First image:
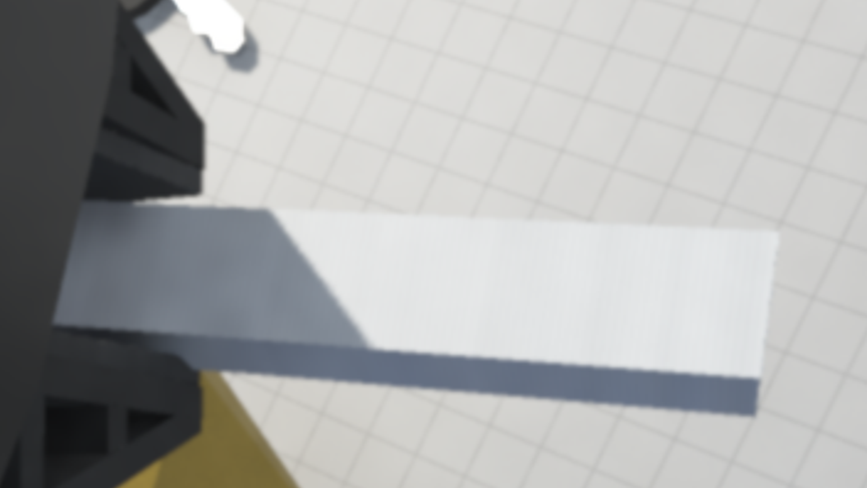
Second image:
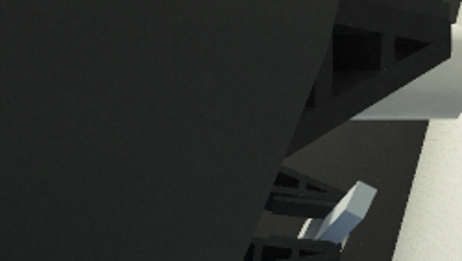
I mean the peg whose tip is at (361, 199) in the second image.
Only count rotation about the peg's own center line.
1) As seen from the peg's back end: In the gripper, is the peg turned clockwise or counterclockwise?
Counterclockwise
